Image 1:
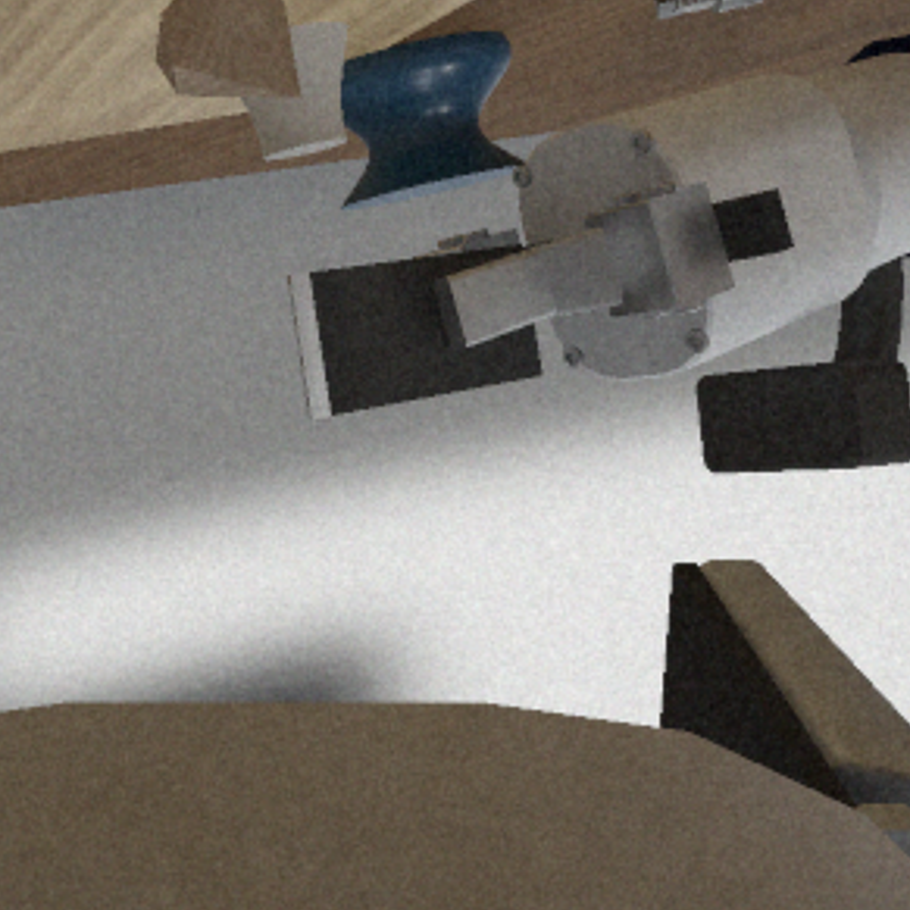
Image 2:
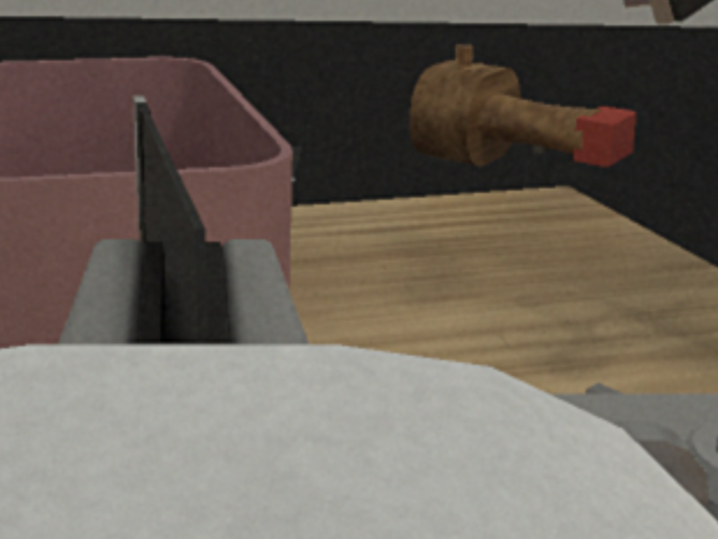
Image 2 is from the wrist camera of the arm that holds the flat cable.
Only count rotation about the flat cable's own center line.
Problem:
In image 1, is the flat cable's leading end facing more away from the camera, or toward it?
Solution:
Toward

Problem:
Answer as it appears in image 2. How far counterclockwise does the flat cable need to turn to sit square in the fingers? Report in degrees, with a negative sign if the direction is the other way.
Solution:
-2

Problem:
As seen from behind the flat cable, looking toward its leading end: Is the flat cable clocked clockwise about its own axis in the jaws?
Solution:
No
